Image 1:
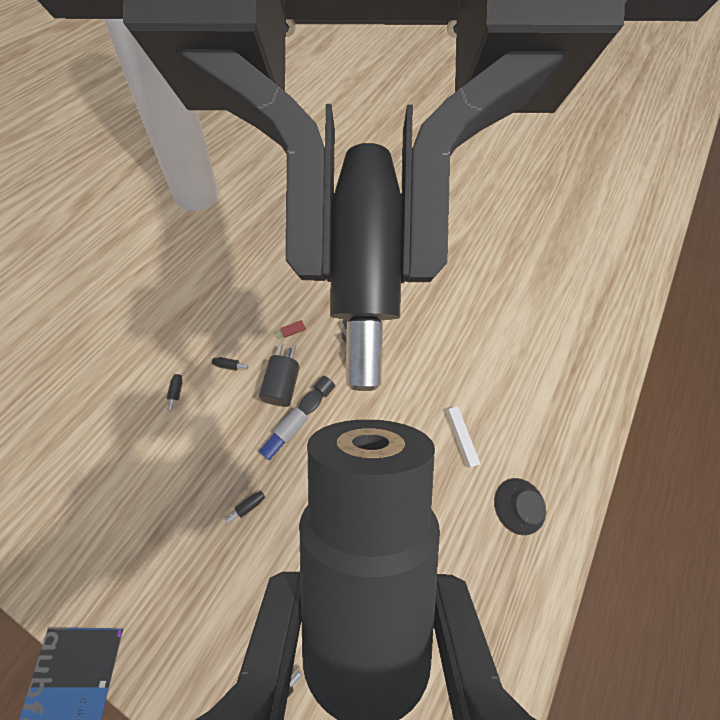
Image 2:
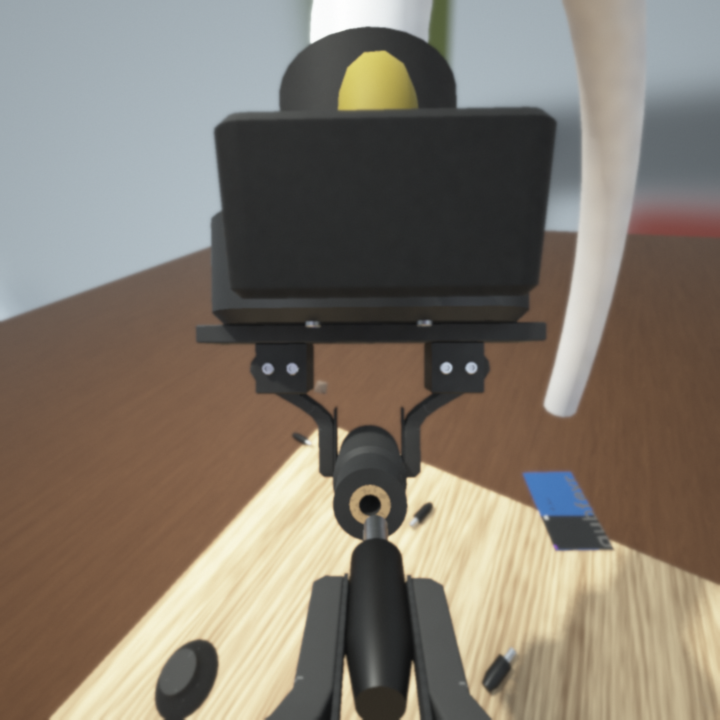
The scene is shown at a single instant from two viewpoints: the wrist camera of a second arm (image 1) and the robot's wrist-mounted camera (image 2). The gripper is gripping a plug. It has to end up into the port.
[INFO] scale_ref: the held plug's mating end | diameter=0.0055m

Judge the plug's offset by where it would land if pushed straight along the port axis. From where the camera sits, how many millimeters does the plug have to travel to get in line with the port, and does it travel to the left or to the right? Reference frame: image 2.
1 mm, to the left
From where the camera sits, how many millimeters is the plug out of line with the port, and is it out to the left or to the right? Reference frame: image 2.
1 mm, to the right
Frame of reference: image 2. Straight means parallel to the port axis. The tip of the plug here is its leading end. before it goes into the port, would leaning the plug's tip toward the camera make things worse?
yes
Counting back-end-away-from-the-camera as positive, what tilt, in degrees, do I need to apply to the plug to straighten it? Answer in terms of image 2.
-9.2 degrees
